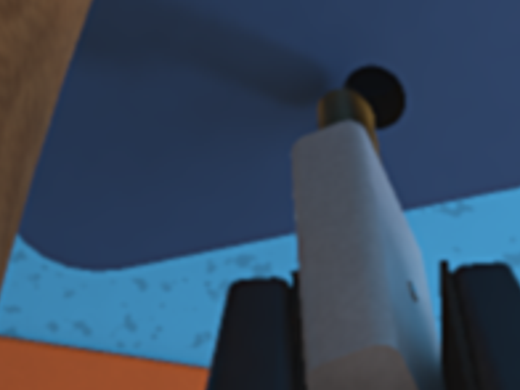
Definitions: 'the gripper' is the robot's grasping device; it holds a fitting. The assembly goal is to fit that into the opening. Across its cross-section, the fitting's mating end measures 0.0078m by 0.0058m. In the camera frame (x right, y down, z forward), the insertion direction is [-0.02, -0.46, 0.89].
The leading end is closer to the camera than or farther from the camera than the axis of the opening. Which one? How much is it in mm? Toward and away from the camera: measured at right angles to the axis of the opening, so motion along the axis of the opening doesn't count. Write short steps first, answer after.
Leading end at [345, 118], opening at [374, 98]
Gap along the axis ≈ 4.1 mm
Pushed straight in, it lands at [343, 94]
Its miss has a component of 5.0 px closer to the camera
Scale that way ≈ 7.35 px/mm
Offset = 5.0 / 7.35 = 0.7 mm
Answer: 0.7 mm closer

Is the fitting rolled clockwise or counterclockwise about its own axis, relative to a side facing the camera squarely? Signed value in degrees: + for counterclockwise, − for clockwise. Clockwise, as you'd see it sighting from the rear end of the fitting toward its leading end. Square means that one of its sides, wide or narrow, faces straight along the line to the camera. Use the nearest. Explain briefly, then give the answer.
Across its leading end, its midline runs from [320, 128] to [370, 108]
Square to the camera, that would run from [318, 122] to [372, 114]
So it's rolled about 15° counterclockwise
Answer: 15

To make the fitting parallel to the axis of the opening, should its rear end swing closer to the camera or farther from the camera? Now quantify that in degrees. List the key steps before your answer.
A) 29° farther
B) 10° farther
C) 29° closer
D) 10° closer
Leading end at [345, 118]
30 mm back along its center line: [368, 287]
If it were straight, that would be at [356, 333]
The difference has a component of 41.9 px closer to the camera
At about 8.36 px/mm, that's 41.9 / 8.36 = 5.0 mm
Its rear end leans asin(5.0 / 30) = 10° that way, so its leading end points farther from the camera
Answer: B

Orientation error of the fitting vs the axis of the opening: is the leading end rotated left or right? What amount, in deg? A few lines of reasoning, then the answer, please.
Leading end at [345, 118]
30 mm back along its center line: [368, 287]
If it were straight, that would be at [356, 333]
The difference has a component of 15.0 px right
At about 11.33 px/mm, that's 15.0 / 11.33 = 1.3 mm
Its rear end leans asin(1.3 / 30) = 2° that way, so its leading end points left
Answer: 2° left

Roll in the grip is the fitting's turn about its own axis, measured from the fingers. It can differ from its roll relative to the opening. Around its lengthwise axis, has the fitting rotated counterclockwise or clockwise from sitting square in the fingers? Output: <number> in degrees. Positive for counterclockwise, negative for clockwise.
20

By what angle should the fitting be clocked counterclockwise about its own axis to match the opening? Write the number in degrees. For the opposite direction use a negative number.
-8

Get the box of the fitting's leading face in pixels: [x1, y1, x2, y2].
[316, 87, 373, 149]

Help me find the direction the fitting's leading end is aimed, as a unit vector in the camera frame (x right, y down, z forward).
[-0.05, -0.30, 0.95]

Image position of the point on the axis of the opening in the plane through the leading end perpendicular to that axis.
[375, 121]

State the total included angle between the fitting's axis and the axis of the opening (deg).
10
